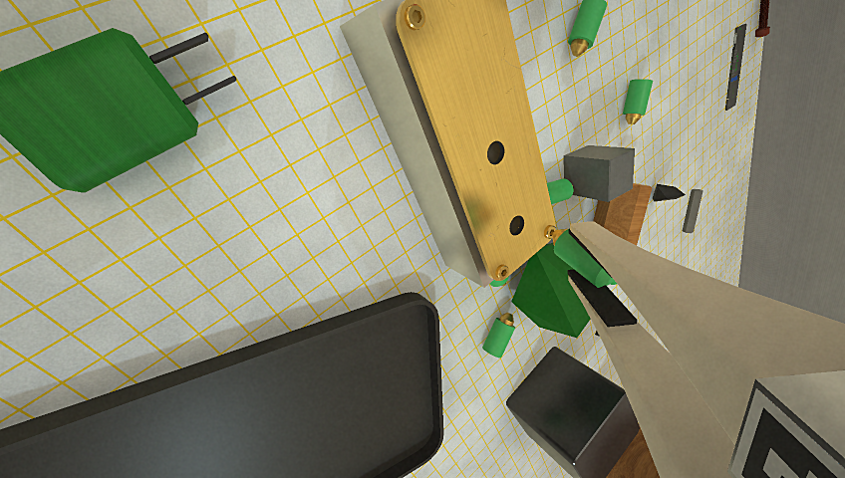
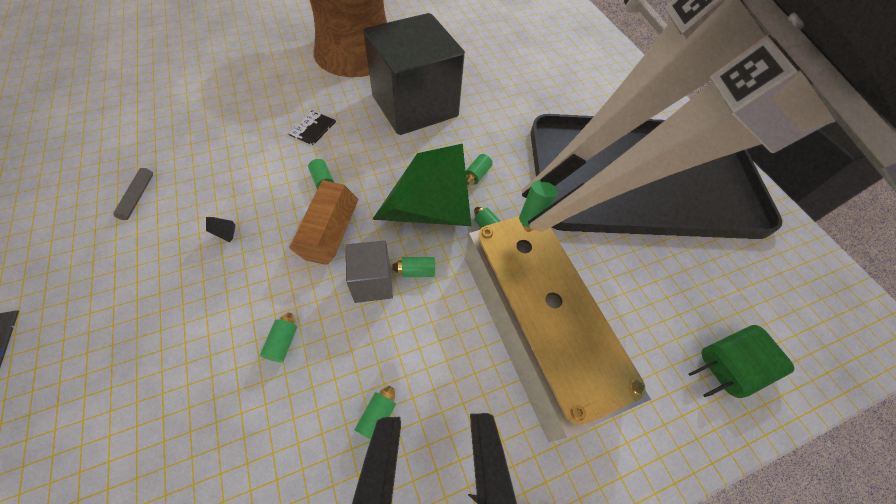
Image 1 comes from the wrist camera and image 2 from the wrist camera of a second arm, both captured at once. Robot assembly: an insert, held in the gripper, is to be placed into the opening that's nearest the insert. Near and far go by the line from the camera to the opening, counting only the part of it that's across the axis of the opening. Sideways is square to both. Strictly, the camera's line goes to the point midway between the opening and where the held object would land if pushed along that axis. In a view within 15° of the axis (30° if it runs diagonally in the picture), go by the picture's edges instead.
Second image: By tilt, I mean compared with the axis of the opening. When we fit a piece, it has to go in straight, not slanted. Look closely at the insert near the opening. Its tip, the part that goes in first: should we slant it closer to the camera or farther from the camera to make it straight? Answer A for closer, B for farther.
B
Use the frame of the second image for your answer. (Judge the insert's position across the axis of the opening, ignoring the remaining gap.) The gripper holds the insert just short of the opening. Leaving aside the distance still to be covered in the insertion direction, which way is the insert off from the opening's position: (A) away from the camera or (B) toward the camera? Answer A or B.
B
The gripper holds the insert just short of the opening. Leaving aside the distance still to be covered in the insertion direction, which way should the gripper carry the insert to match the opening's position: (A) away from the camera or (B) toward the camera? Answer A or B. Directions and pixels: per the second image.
A
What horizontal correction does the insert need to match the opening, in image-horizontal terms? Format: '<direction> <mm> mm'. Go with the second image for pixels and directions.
right 2.0 mm
